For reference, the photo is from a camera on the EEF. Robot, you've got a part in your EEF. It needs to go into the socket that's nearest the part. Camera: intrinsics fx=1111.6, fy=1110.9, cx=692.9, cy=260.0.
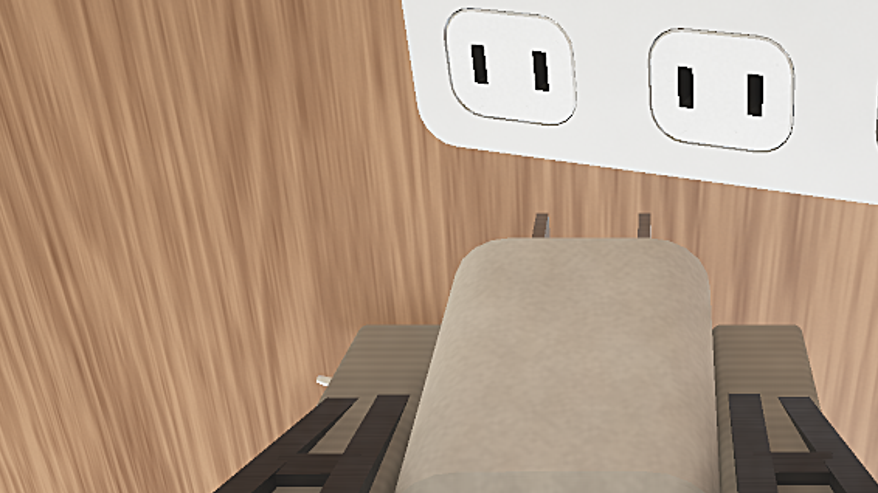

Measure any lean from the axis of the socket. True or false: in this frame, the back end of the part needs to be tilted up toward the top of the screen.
True
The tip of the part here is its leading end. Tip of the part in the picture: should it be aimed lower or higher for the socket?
lower
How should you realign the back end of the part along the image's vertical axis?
Tilt it up
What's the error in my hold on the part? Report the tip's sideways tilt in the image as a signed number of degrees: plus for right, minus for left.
-20.7°
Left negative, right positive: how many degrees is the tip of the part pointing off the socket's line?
-20.7°
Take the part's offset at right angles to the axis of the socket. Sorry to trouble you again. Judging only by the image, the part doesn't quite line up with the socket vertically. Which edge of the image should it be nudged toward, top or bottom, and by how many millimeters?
Bottom, 4.1 mm
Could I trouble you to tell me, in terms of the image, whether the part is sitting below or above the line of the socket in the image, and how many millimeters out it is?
Above, 4.1 mm
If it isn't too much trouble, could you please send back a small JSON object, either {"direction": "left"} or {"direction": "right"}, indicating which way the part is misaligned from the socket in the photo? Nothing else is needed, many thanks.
{"direction": "right"}
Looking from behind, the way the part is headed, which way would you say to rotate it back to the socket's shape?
Counterclockwise.
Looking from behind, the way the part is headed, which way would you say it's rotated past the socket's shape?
Clockwise.
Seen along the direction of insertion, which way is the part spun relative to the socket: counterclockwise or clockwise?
It's spun clockwise.
